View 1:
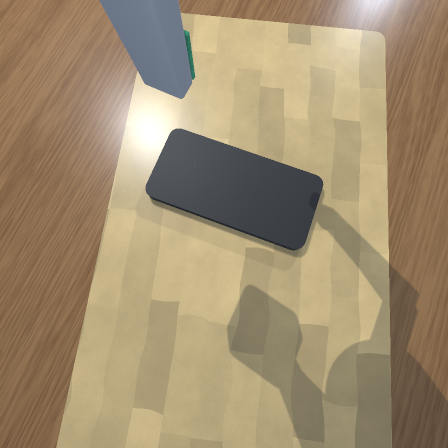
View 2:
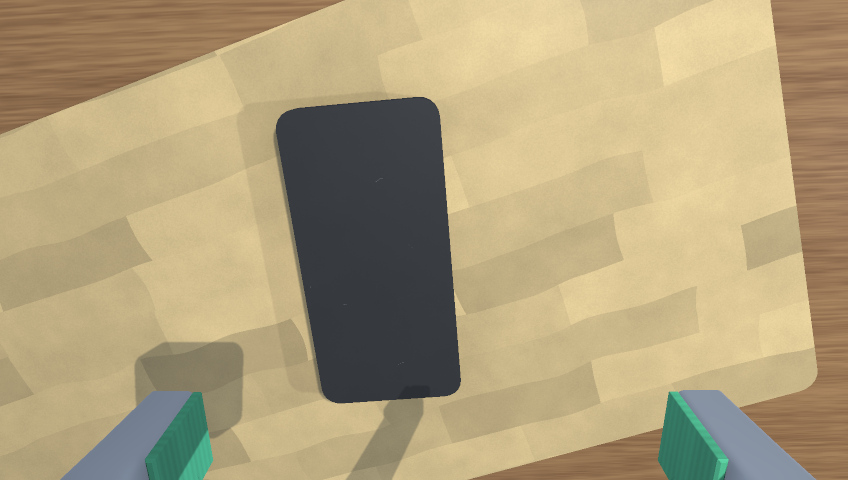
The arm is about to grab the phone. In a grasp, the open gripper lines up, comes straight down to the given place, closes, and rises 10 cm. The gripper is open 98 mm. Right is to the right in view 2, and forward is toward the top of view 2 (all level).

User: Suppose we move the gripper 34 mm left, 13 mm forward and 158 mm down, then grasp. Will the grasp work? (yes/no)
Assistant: yes

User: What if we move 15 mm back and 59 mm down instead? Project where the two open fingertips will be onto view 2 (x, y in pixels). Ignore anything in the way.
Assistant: (285, 348) and (581, 347)
